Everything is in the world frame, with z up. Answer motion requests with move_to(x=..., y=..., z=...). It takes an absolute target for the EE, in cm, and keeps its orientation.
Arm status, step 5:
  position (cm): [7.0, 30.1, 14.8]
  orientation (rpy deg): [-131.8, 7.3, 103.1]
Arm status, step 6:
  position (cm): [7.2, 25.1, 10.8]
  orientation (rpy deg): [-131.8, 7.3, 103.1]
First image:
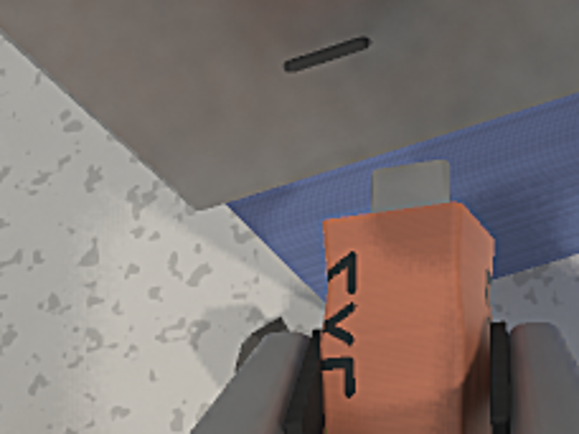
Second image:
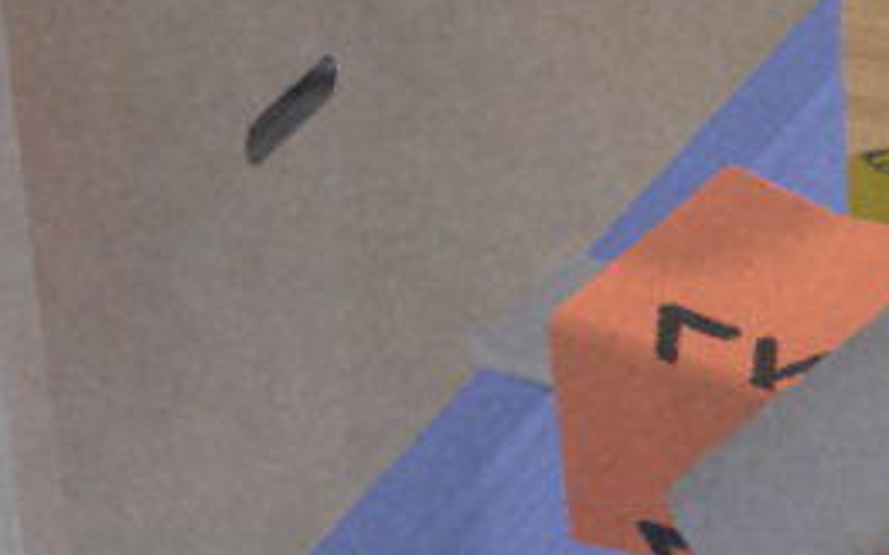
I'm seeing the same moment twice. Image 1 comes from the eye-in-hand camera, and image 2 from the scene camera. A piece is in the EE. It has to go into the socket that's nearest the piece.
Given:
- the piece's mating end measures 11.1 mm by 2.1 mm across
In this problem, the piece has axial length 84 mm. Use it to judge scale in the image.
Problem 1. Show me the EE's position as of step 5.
[7.0, 30.1, 14.8]
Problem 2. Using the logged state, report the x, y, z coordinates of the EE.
[7.2, 25.1, 10.8]
